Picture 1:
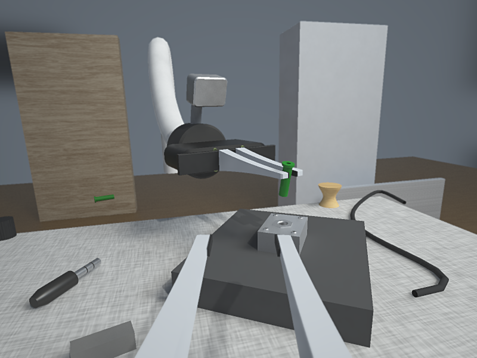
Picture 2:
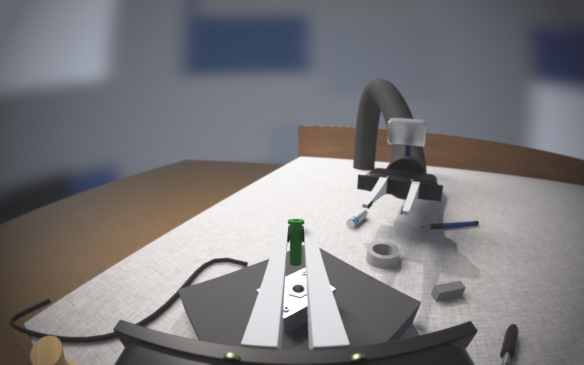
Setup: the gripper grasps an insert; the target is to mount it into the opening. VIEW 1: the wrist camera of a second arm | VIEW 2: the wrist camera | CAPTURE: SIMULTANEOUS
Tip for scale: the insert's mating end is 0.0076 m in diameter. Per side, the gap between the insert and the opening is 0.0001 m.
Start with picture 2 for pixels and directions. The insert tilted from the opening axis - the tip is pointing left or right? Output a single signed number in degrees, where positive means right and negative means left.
0
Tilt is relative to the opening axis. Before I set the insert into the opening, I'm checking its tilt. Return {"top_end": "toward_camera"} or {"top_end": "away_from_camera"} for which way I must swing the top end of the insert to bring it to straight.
{"top_end": "toward_camera"}
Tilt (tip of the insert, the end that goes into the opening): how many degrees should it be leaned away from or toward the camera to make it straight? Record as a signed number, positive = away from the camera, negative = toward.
13°
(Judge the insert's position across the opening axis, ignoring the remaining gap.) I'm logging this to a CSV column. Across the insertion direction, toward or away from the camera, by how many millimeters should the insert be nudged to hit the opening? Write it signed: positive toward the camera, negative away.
-2.7
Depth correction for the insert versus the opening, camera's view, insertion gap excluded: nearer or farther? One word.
farther
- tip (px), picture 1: (283, 194)
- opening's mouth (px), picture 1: (282, 223)
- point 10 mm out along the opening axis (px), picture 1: (282, 212)
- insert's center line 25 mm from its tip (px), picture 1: (287, 167)
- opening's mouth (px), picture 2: (298, 288)
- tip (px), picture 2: (295, 263)
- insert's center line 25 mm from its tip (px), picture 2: (296, 226)
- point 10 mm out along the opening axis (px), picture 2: (298, 277)
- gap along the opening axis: 24.1 mm
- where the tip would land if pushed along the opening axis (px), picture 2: (295, 291)
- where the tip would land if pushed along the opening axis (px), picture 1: (282, 221)
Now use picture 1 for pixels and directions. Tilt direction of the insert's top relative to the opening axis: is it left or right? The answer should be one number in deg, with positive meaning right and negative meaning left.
+8
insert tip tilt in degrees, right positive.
-8
